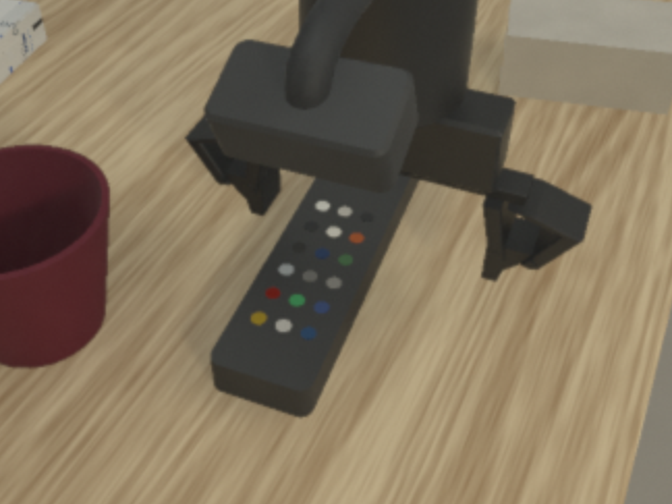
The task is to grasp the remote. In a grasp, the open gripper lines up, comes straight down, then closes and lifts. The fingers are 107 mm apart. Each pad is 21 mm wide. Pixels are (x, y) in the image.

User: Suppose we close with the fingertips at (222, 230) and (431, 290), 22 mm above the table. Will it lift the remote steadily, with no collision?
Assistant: No.
